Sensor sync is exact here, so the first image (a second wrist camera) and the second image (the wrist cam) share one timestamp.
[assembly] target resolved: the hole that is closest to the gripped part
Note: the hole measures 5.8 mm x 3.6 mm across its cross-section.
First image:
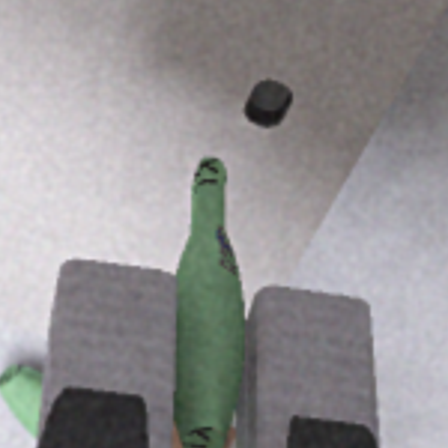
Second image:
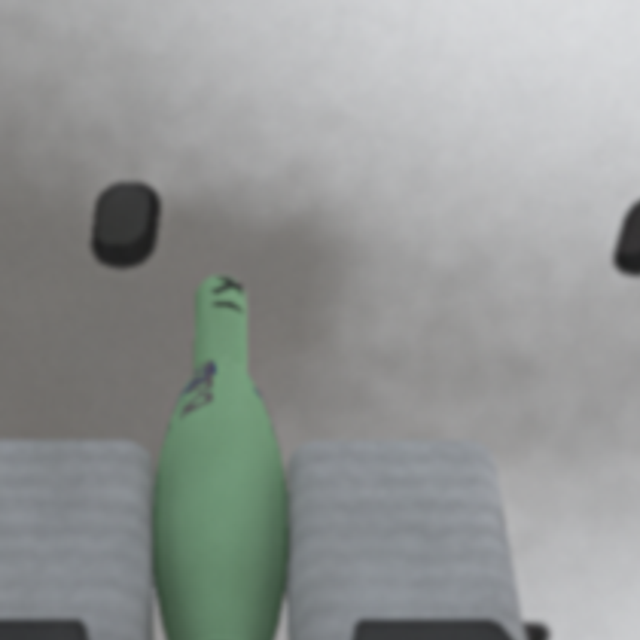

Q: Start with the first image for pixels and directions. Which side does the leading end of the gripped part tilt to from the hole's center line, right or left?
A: Left
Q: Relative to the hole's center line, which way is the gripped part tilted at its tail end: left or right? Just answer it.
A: Right
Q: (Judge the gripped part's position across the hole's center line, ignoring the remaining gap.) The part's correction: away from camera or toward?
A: Toward the camera.
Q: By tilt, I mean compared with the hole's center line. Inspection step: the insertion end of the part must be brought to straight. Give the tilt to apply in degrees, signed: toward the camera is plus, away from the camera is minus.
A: -2°
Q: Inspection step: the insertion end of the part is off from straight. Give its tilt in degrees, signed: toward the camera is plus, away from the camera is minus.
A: 2°
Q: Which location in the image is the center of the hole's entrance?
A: (268, 104)
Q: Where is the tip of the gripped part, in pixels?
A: (209, 170)
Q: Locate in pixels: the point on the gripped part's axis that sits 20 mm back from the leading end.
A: (205, 334)
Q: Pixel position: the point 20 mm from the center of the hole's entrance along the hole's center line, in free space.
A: (235, 241)
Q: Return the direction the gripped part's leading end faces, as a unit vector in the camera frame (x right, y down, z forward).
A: [0.03, -0.73, 0.69]
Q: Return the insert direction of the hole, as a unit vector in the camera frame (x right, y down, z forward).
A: [0.20, -0.67, 0.71]
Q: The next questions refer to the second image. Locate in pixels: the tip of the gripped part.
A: (220, 304)
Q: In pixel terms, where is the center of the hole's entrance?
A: (125, 225)
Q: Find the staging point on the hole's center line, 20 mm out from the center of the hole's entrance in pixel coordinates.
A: (176, 422)
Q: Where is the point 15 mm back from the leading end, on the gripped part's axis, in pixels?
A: (220, 463)
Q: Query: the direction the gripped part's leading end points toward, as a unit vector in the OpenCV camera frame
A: [0.00, -0.62, 0.79]
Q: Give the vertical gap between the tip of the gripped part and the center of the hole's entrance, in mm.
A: 10.8 mm
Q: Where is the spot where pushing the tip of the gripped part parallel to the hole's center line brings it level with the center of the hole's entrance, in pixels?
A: (190, 206)
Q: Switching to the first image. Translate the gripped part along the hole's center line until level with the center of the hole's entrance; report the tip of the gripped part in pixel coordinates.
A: (227, 100)
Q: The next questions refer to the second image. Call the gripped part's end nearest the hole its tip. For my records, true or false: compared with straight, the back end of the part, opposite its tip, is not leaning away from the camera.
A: True
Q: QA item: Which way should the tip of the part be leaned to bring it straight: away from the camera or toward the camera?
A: The tip should be leaned 4° toward the camera.
